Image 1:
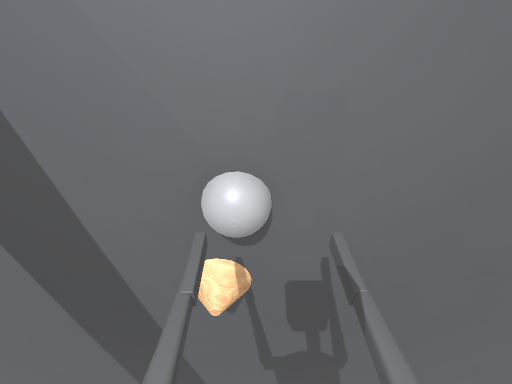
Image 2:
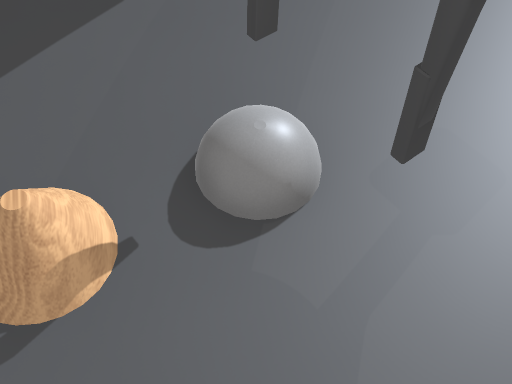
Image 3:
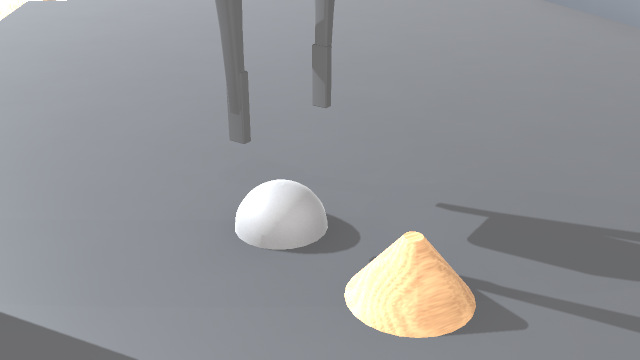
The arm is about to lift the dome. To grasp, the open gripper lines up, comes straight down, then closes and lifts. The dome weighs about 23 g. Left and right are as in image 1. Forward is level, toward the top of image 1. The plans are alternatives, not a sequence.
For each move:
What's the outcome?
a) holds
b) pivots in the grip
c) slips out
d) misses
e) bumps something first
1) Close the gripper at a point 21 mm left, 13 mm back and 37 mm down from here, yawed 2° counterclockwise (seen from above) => c
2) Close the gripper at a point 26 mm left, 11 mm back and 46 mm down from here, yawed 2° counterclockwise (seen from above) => a
